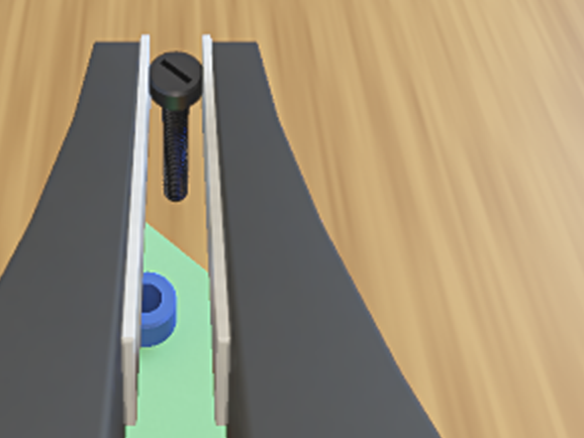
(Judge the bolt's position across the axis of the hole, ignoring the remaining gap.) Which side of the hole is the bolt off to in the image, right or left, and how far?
Right, 4.0 mm

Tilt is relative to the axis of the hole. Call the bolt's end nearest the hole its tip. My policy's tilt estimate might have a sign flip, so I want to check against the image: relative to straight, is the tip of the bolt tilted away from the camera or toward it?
The tip is tilted away from the camera.

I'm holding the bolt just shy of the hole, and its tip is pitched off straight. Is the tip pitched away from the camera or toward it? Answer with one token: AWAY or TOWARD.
AWAY

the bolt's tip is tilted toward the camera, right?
no

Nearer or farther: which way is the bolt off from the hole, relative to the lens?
Nearer

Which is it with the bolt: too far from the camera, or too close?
Too close to the camera, 1.1 mm.

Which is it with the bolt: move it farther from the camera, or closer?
Move it farther from the camera, 1.1 mm.
